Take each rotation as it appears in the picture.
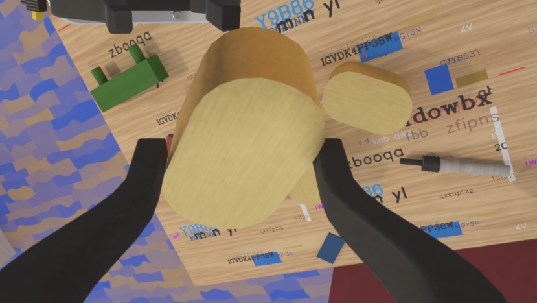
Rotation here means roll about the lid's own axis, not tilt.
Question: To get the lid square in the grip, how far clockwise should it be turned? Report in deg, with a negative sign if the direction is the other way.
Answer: -24
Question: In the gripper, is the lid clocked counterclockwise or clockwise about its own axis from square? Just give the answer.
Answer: Clockwise
